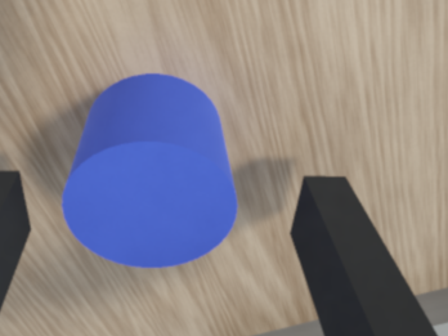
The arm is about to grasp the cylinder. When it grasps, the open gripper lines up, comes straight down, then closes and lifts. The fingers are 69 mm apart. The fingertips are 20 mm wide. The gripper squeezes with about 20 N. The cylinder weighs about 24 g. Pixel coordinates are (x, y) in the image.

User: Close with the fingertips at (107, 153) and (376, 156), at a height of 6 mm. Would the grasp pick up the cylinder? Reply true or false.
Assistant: false
